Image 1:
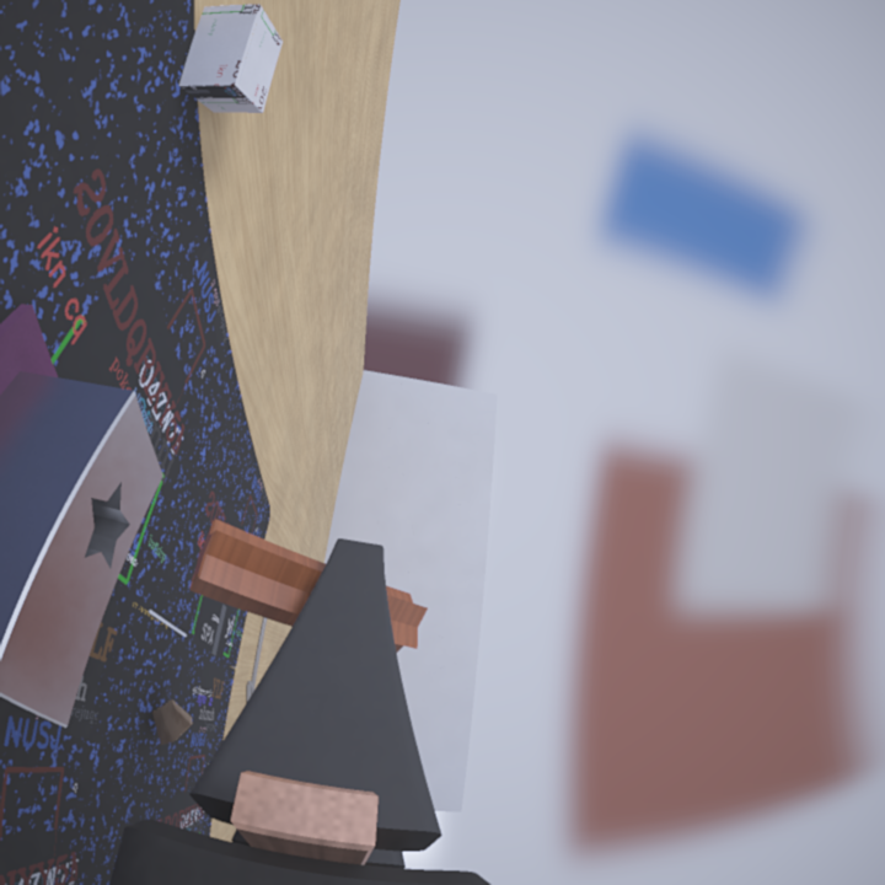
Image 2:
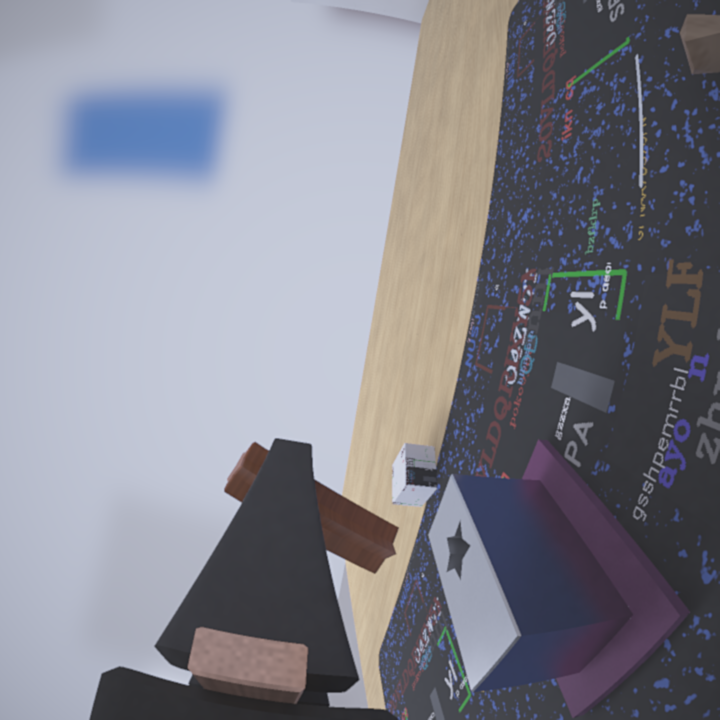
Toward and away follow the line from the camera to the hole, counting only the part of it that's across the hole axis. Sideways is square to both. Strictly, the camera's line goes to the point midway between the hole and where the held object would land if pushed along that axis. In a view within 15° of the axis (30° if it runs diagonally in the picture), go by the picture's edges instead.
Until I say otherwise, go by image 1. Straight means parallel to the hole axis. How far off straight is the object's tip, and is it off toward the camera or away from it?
25°, toward the camera
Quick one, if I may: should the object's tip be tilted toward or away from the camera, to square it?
Away
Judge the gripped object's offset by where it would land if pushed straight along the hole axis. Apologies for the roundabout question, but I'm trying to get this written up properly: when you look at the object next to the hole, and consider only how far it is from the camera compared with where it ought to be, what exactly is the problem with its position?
It's too close to the camera
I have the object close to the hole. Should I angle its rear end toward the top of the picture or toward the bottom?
Top
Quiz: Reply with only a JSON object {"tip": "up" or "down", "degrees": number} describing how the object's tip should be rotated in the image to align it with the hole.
{"tip": "down", "degrees": 9}
